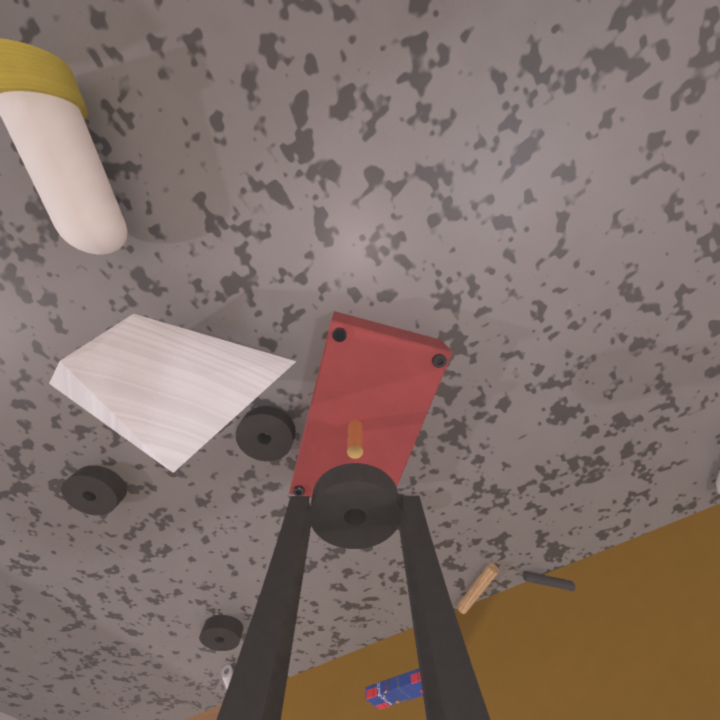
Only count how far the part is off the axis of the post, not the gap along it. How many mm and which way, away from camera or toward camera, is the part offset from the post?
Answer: 2.5 mm away from the camera.
